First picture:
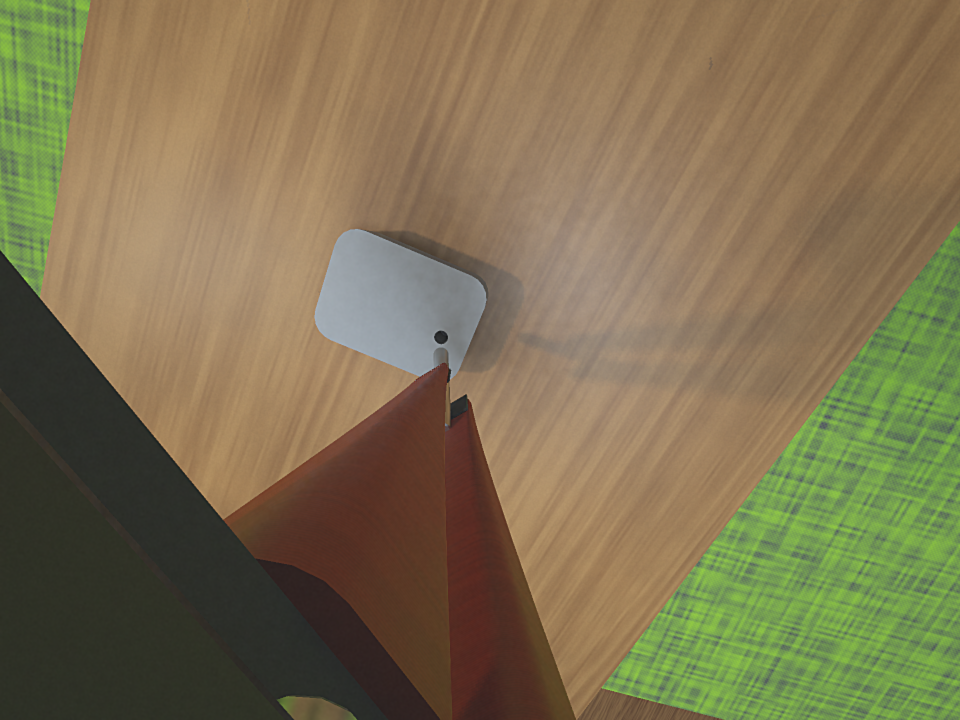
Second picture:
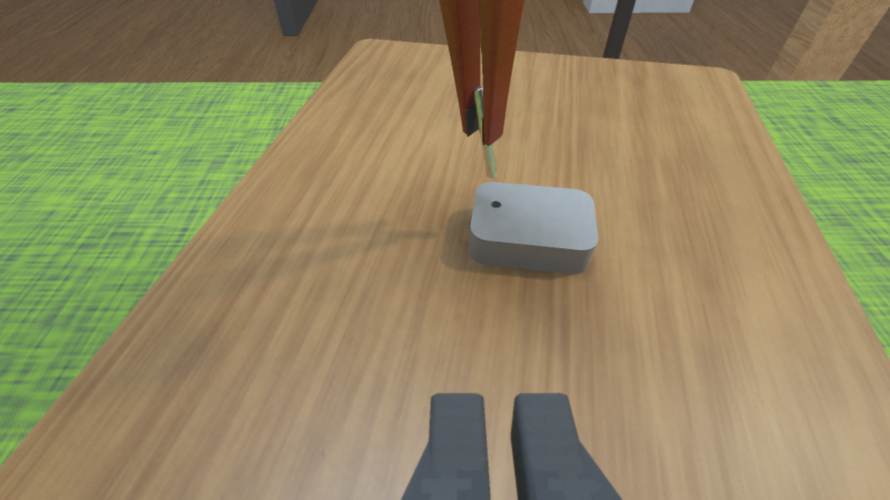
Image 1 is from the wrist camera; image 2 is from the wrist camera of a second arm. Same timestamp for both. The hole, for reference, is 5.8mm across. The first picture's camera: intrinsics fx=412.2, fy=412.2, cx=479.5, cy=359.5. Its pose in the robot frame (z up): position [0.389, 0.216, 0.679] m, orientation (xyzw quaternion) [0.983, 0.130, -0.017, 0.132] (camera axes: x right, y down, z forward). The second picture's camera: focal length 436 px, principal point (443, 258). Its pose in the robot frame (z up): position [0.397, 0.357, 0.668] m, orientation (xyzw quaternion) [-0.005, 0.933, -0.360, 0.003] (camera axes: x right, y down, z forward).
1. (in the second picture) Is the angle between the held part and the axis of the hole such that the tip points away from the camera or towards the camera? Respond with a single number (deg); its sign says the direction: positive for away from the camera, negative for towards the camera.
-12

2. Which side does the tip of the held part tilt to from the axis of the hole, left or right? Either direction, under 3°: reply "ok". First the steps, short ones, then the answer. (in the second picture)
Tip at (492, 176)
30 mm back along its center line: (483, 119)
If it were straight, that would be at (497, 123)
The difference has a component of 15.4 px left
At about 2.12 px/mm, that's 15.4 / 2.12 = 7.3 mm
Its rear end leans asin(7.3 / 30) = 14° that way, so its tip points right
Answer: Right
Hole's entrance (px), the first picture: (441, 337)
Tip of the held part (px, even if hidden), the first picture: (441, 353)
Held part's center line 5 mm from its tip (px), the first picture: (441, 360)
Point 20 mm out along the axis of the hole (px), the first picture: (432, 348)
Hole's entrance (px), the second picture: (496, 204)
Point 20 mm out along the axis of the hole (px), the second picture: (499, 174)
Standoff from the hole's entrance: 18.0 mm
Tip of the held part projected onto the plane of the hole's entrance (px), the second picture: (489, 202)
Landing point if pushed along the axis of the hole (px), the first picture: (447, 342)

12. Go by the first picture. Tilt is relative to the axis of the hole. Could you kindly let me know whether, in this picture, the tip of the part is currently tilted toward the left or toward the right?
The tip is tilted toward the left.

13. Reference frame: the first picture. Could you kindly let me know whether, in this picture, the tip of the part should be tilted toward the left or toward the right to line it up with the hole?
The tip should be tilted toward the right.
